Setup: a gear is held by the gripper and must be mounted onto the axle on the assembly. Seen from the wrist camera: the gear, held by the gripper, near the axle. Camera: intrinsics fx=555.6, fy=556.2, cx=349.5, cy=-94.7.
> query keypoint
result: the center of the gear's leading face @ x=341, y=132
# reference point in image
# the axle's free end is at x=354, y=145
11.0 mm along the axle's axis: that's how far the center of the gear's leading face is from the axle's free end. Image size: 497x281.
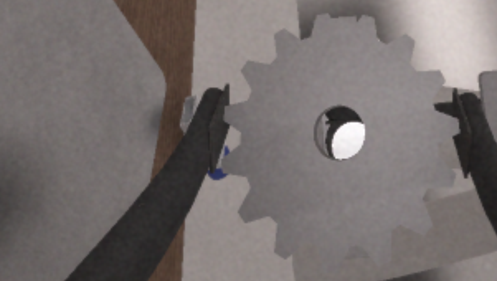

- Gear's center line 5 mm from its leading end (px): x=339, y=132
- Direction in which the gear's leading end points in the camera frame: [0.05, 0.37, 0.93]
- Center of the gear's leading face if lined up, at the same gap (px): x=355, y=148
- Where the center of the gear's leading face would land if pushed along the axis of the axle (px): x=341, y=130
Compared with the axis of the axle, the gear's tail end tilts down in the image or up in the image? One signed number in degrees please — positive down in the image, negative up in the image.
-2
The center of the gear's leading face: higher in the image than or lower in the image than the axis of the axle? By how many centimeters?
0.4 cm higher
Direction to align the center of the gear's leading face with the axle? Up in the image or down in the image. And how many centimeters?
0.4 cm down
